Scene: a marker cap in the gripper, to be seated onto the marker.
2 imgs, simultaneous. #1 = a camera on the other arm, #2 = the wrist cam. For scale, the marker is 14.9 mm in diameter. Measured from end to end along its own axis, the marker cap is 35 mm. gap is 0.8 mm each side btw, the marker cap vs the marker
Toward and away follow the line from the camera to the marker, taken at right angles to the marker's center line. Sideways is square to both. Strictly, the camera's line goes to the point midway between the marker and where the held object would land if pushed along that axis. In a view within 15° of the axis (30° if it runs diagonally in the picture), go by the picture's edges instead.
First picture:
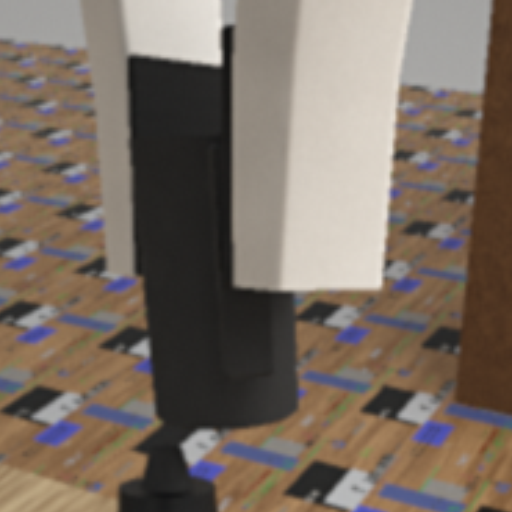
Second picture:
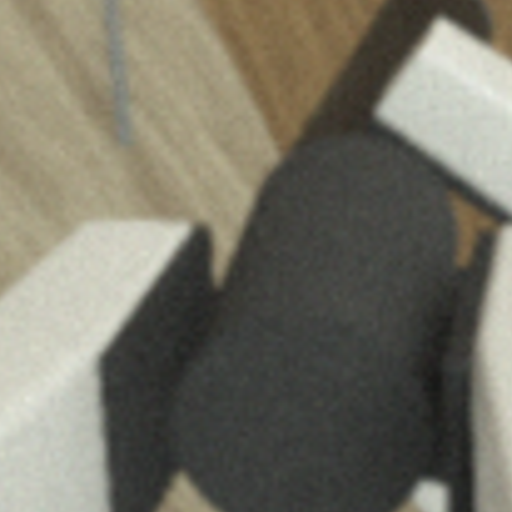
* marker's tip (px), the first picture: [166, 448]
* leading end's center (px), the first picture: [227, 411]
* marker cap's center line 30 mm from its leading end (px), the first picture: [211, 178]
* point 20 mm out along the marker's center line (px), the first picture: [162, 299]
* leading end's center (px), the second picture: [354, 233]
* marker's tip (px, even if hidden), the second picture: [313, 281]
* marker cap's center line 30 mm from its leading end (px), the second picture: [312, 398]
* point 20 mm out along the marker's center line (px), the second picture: [272, 366]
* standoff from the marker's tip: 5.3 mm
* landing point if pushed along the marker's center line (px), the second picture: [363, 214]
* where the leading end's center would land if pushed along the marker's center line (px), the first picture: [228, 449]
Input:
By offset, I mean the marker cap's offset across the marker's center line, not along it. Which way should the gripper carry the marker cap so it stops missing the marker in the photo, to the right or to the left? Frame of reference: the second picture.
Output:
It should carry it to the left.
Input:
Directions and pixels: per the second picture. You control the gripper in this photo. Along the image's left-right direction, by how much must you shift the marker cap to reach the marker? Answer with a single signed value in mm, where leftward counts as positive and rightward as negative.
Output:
+1.6 mm
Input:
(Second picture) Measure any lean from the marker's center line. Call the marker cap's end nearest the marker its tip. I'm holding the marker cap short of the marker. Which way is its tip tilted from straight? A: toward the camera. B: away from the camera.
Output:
A
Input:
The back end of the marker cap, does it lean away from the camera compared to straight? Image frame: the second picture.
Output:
Yes
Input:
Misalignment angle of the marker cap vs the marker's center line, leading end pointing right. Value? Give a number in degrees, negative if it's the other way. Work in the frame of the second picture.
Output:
-4
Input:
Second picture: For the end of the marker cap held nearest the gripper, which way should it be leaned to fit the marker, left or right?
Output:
left
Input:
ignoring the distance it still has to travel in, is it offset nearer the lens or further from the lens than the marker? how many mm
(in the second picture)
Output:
nearer the lens, 8.4 mm
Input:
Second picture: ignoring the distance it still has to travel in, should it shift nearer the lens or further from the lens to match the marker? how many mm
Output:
further from the lens, 8.4 mm
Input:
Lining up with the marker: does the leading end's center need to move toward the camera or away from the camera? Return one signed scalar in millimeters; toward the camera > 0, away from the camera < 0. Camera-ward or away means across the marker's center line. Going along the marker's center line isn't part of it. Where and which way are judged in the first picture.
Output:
-1.1
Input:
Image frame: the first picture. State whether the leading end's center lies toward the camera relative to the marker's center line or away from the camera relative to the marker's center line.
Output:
toward
